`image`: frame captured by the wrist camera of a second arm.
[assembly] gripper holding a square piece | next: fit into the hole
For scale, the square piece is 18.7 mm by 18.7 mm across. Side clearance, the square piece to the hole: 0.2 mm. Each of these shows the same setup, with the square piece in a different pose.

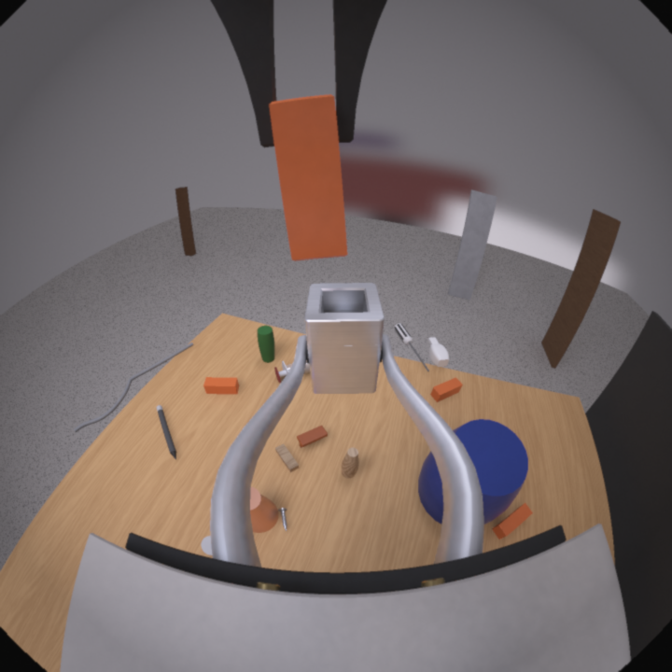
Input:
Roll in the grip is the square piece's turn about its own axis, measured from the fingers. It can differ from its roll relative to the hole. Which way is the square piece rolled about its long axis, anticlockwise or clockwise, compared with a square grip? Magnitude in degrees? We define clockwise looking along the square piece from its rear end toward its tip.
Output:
0.0 degrees
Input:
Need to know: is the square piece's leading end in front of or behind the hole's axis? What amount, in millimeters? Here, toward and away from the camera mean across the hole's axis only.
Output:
in front, 7.2 mm
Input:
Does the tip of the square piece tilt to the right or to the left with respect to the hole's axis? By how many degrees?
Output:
right, 3.7 degrees
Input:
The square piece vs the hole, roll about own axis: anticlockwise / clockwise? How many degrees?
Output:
anticlockwise, 1.8 degrees
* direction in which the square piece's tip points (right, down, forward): [0.09, 0.80, 0.59]
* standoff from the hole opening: 25.6 mm

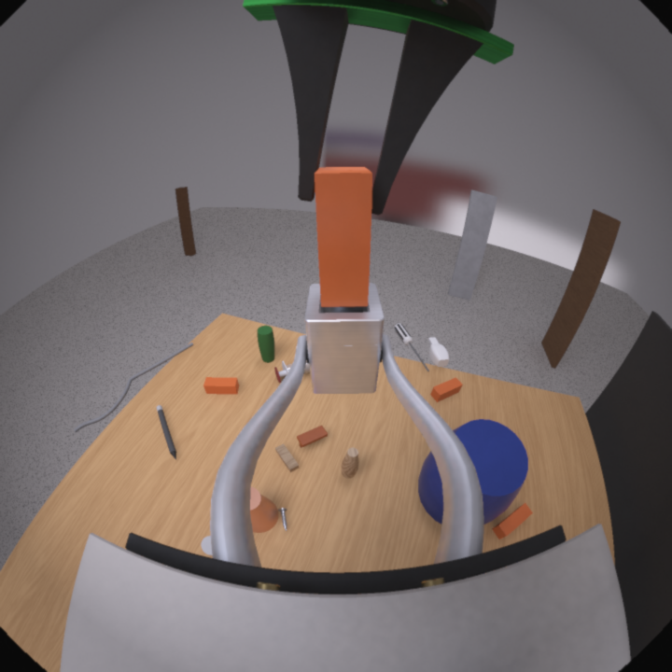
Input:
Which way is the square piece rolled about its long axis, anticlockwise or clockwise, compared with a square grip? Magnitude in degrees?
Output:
anticlockwise, 5.4 degrees
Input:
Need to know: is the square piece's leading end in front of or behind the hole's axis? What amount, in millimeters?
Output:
behind, 0.2 mm
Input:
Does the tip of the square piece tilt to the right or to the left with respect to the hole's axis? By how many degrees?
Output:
0.0 degrees
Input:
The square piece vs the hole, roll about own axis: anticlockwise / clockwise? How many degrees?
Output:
0.0 degrees
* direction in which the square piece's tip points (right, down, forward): [0.02, 0.80, 0.59]
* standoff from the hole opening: 1.4 mm

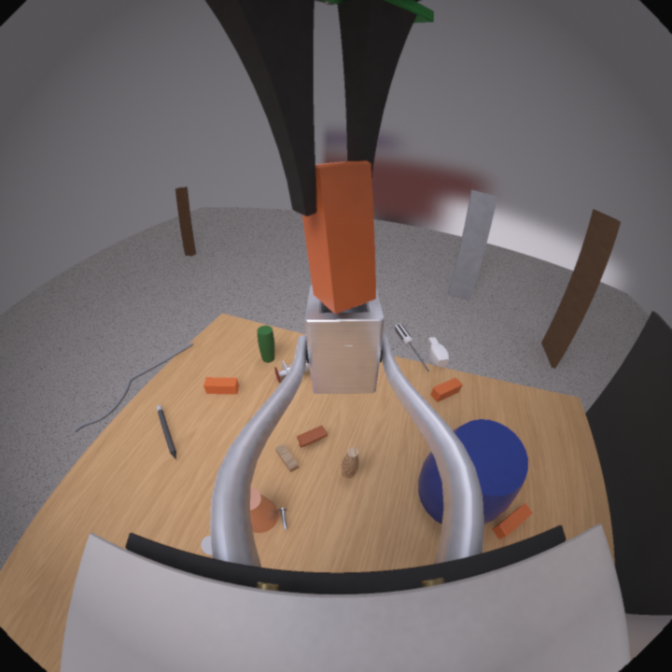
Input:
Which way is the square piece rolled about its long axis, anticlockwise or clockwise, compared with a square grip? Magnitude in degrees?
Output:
clockwise, 12.2 degrees
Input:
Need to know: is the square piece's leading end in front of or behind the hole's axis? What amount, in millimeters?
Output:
in front, 5.5 mm
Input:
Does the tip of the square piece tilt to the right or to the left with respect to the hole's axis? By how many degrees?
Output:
right, 4.1 degrees
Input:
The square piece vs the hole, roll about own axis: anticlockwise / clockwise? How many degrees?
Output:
anticlockwise, 29.4 degrees
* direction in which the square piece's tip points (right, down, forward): [0.09, 0.82, 0.57]
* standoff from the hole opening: 3.8 mm

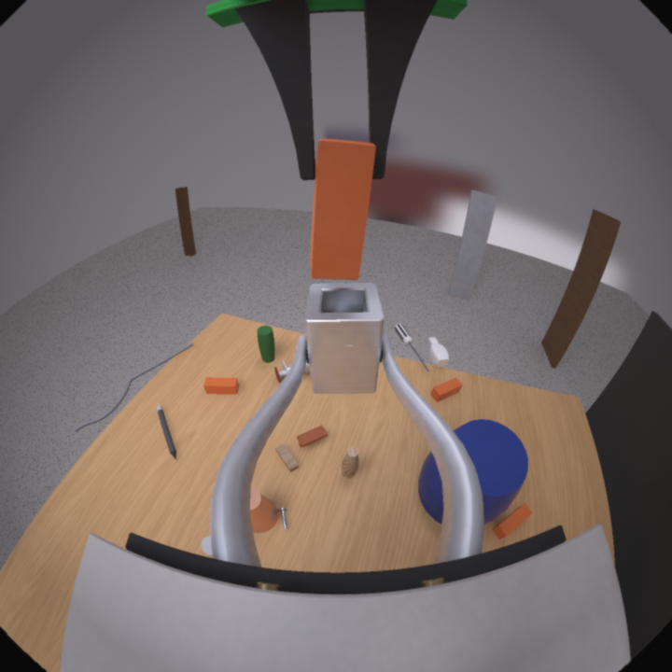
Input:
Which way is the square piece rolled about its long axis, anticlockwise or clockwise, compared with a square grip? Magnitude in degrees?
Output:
anticlockwise, 8.8 degrees
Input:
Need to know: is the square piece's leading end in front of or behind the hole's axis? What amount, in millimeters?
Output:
behind, 4.1 mm
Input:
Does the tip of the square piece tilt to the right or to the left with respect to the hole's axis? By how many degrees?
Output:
left, 5.9 degrees
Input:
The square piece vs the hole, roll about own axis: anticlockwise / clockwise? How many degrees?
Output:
anticlockwise, 6.2 degrees
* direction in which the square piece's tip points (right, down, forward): [-0.08, 0.80, 0.59]
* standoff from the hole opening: 11.9 mm

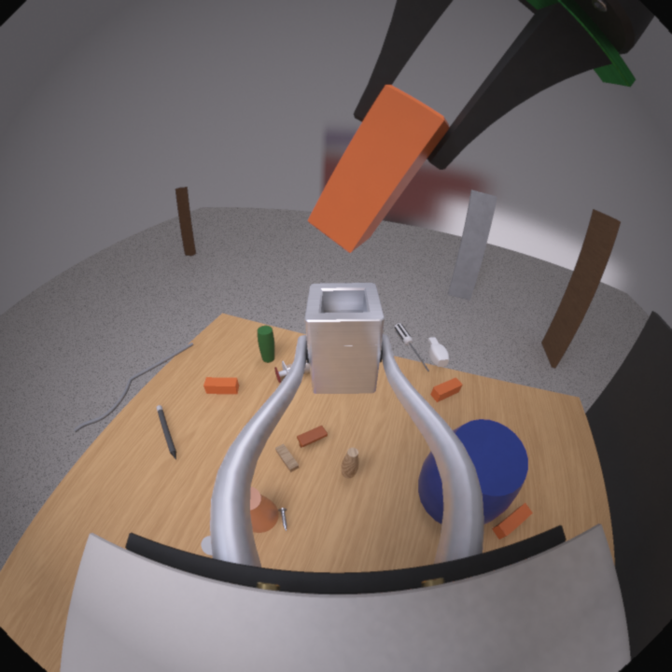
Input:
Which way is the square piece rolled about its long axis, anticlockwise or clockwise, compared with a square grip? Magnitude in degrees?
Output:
clockwise, 21.1 degrees
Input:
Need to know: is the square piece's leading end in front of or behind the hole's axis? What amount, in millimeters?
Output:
in front, 4.4 mm
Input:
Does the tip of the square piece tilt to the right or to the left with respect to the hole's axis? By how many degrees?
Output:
left, 28.0 degrees
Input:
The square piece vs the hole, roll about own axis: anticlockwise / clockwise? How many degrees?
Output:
clockwise, 26.4 degrees
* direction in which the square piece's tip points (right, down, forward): [-0.44, 0.56, 0.70]
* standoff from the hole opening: 31.8 mm

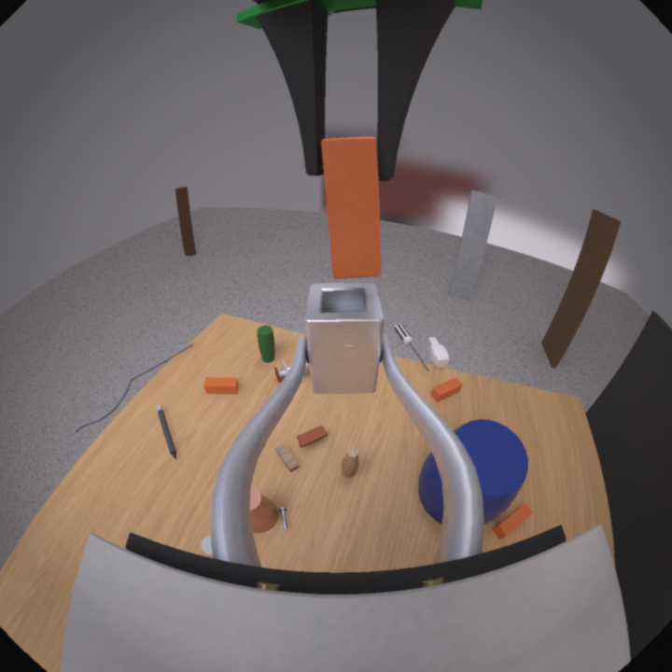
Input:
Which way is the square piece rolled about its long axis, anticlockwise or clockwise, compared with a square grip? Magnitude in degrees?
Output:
anticlockwise, 24.6 degrees
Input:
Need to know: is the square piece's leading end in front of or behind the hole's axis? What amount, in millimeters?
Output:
behind, 2.6 mm
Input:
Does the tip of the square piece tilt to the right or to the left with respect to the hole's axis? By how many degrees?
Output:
right, 3.5 degrees
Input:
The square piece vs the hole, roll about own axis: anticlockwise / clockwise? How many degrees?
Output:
anticlockwise, 0.4 degrees
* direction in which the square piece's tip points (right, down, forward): [0.08, 0.86, 0.50]
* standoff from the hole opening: 12.4 mm

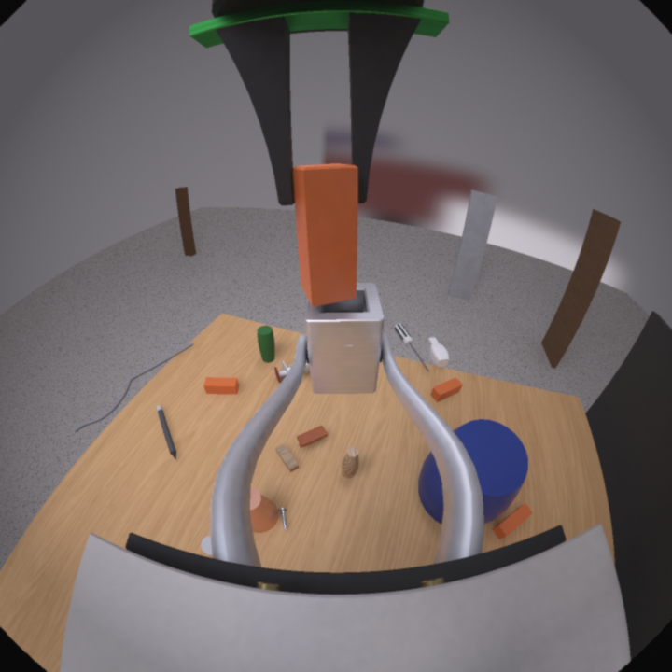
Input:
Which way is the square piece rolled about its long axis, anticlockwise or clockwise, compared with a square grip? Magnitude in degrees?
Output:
anticlockwise, 19.1 degrees
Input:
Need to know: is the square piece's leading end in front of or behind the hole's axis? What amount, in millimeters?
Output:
behind, 0.5 mm
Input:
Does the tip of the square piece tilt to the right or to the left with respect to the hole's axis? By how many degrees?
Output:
0.0 degrees
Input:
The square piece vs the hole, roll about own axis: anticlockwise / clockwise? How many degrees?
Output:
anticlockwise, 19.1 degrees
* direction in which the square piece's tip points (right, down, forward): [0.02, 0.81, 0.58]
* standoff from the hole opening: 2.7 mm

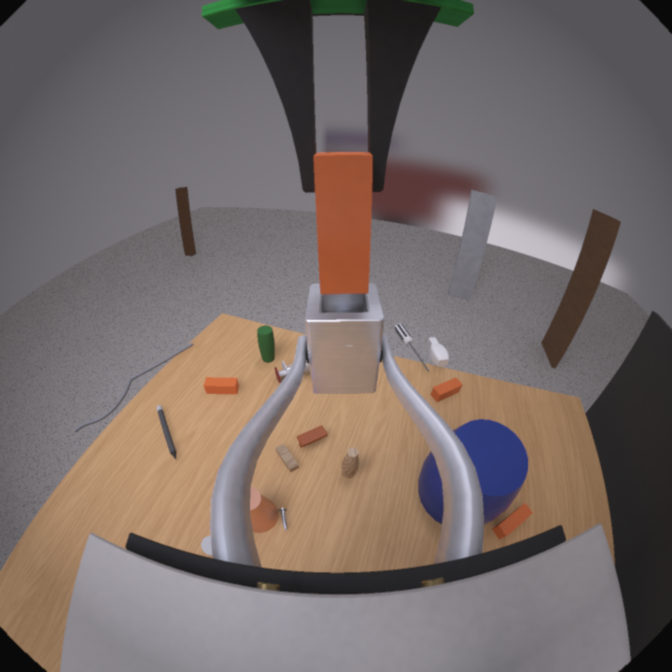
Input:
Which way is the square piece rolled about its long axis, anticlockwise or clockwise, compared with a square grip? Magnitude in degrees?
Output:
0.0 degrees
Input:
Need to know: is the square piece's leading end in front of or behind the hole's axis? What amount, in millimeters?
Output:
0.0 mm
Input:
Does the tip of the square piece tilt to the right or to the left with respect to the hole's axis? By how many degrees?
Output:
0.0 degrees
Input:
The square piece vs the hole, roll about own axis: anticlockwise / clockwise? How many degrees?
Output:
0.0 degrees
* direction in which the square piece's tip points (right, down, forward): [0.02, 0.81, 0.59]
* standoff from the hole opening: 7.4 mm
